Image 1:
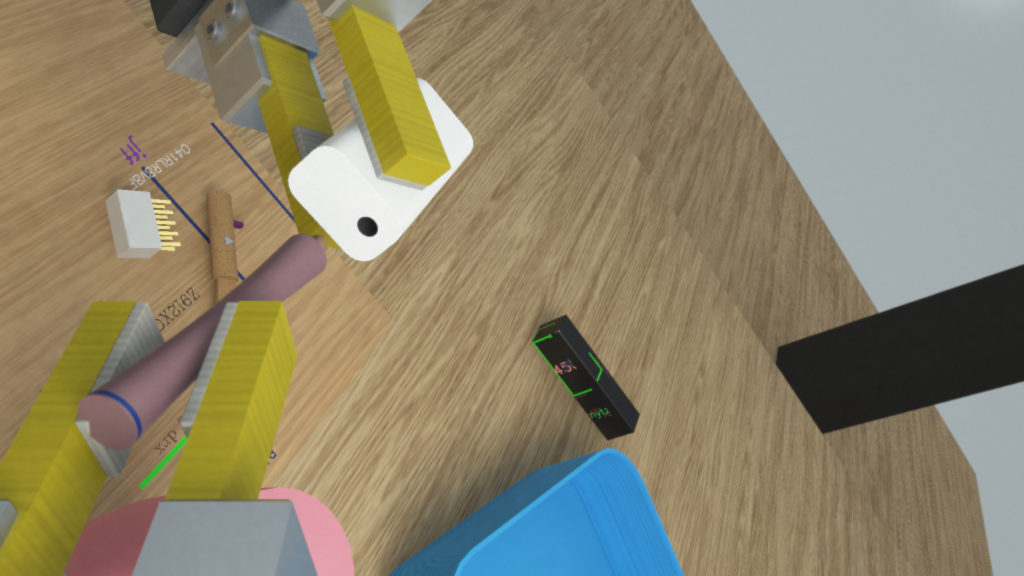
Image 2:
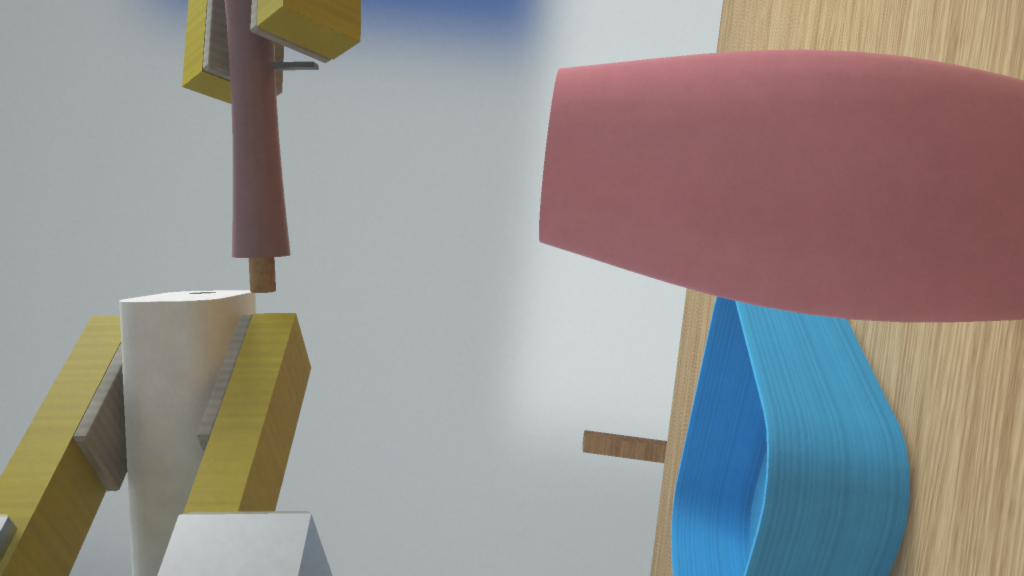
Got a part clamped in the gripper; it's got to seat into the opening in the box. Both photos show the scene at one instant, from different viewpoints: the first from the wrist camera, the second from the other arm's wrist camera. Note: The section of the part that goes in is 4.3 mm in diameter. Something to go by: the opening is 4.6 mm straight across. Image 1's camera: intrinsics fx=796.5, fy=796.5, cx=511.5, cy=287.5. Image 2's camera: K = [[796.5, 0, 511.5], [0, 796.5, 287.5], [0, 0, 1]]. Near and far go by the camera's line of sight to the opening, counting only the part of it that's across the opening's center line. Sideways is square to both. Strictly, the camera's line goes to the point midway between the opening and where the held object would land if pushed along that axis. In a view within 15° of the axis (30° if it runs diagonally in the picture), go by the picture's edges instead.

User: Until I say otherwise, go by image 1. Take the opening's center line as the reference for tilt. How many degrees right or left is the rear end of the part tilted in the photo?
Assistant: 3° left.

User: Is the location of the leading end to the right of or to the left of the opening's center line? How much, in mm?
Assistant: left, 4.7 mm

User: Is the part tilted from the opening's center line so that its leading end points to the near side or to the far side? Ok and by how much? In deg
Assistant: 0°

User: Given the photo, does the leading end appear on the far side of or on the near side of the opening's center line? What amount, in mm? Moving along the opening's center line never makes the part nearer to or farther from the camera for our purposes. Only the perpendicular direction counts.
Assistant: far side, 11.7 mm

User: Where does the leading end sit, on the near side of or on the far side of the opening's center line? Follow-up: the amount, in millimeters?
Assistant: far side, 11.7 mm
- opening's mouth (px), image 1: (367, 226)
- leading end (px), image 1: (319, 243)
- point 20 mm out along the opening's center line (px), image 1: (326, 270)
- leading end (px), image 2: (263, 291)
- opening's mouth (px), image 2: (202, 292)
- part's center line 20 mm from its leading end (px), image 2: (257, 176)
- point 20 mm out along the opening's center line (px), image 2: (198, 180)
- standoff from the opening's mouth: 0.3 mm
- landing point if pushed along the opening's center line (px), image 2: (263, 293)
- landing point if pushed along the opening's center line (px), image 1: (320, 243)

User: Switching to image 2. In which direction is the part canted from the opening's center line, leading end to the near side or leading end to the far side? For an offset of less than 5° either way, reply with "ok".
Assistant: ok

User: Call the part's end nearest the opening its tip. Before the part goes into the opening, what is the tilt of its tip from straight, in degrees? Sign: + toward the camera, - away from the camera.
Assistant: -3°
